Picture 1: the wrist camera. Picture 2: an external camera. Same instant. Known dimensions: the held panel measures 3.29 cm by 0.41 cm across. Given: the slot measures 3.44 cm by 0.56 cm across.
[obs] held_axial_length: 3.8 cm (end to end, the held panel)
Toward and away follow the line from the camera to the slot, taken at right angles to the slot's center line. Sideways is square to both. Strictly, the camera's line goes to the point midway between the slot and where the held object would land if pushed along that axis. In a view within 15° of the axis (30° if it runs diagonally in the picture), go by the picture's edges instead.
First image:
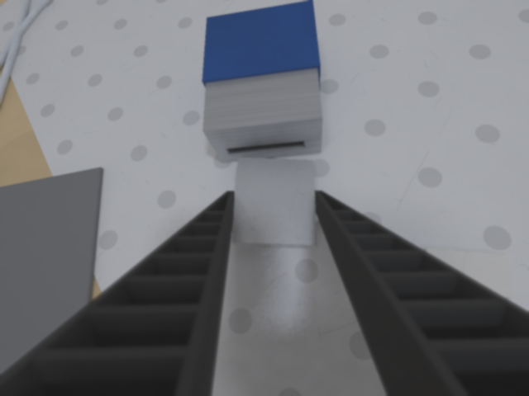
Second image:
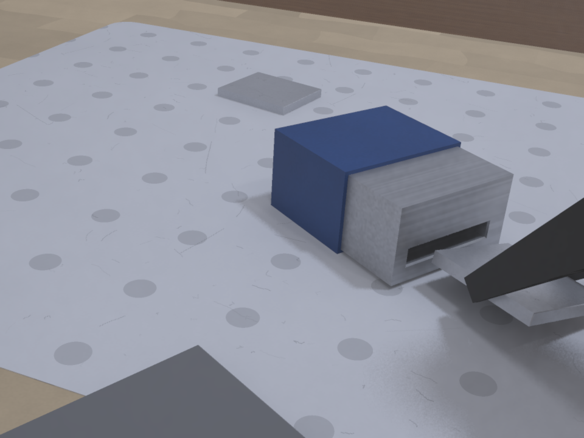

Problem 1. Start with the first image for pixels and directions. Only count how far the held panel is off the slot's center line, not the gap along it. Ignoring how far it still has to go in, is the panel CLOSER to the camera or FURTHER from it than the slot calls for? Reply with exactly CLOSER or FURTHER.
FURTHER
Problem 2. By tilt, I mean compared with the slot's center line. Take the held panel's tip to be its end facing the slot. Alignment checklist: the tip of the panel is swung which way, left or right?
right
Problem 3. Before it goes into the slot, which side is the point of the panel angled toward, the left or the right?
It's angled toward the right.
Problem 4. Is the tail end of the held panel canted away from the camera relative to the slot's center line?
No
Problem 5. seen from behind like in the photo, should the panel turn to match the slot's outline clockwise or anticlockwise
anticlockwise
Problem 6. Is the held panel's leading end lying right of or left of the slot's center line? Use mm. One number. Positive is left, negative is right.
-4.2
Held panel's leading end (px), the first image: [275, 160]
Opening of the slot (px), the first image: [265, 148]
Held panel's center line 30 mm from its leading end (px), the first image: [274, 225]
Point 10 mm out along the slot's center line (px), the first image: [266, 168]
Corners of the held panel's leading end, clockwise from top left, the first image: [237, 156], [313, 159], [311, 164], [238, 161]
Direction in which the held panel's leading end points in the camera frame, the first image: [0.03, -0.92, 0.39]
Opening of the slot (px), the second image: [449, 243]
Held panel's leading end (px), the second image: [471, 252]
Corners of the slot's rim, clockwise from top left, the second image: [409, 249], [488, 222], [485, 237], [407, 265]
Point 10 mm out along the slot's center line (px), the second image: [472, 257]
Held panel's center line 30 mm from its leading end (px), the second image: [546, 298]
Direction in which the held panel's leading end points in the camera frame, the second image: [-0.54, -0.40, 0.74]
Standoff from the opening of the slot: 5.7 mm
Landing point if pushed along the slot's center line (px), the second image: [457, 243]
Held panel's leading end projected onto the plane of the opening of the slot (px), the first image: [275, 149]
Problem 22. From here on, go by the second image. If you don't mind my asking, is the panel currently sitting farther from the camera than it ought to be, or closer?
farther
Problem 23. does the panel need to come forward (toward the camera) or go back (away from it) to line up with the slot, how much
forward, 4.1 mm
